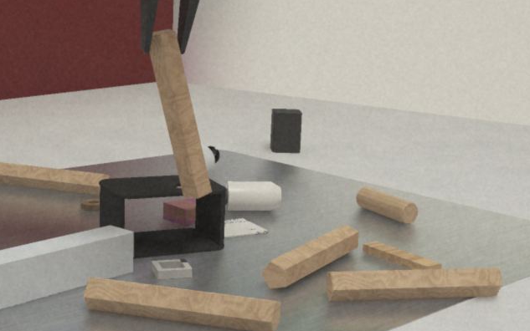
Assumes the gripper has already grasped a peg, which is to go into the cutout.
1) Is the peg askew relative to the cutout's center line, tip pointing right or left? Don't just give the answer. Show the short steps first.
Tip at (197, 194)
50 mm back along its center line: (180, 119)
If it were straight, that would be at (200, 116)
The difference has a component of 19.5 px left
At about 1.63 px/mm, that's 19.5 / 1.63 = 12.0 mm
Its top leans asin(12.0 / 50) = 14° that way, so its tip points right
Answer: right
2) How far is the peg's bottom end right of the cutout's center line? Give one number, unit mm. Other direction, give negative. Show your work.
Tip at (197, 194), cutout at (186, 186)
Gap along the axis ≈ 2.3 mm
Pushed straight in, it lands at (197, 197)
Its miss has a component of 11.5 px right
Scale that way ≈ 1.56 px/mm
Offset = 11.5 / 1.56 = 7.4 mm
Answer: 7.4
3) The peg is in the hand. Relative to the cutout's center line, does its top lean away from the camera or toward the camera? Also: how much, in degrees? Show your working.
If it were straight, the peg would be seen about 77° from end-on
It's seen about 72° from end-on
Its top leans 77 - 72 = 5° toward the camera, so its tip points away from the camera
Answer: 5° toward
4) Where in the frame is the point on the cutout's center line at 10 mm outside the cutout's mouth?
(187, 171)
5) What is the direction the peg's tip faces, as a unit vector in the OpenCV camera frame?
[0.16, 0.93, 0.32]
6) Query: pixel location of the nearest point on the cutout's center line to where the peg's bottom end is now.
(186, 182)
